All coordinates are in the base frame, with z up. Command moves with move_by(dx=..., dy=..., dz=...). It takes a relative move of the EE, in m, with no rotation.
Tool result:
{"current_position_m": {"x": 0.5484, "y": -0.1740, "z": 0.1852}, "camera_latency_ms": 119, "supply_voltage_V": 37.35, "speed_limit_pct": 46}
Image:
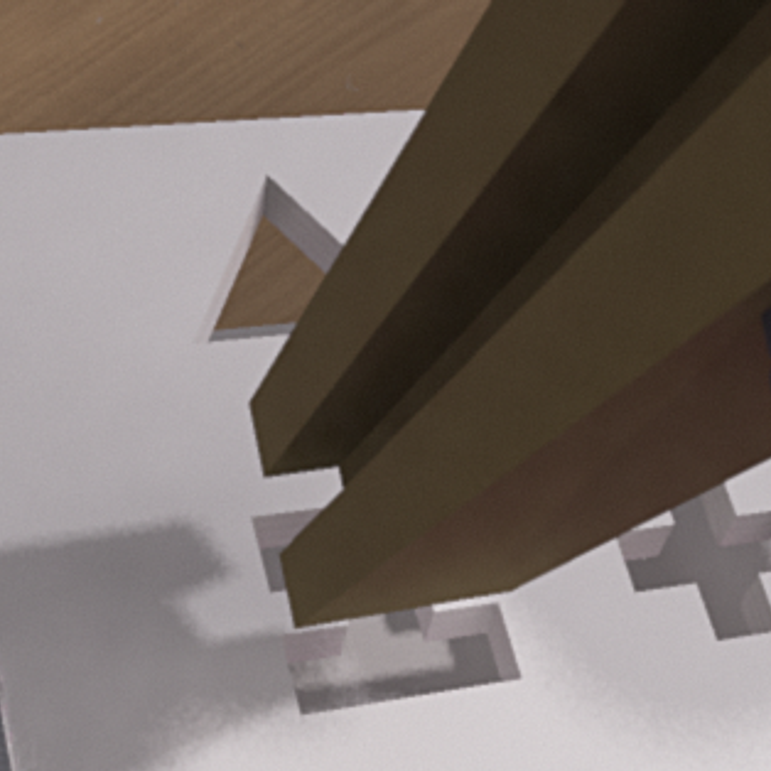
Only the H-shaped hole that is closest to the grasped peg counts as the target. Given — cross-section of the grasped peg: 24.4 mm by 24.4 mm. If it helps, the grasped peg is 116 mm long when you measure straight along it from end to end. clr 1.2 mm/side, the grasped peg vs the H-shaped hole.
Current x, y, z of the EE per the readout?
{"x": 0.5484, "y": -0.1740, "z": 0.1852}
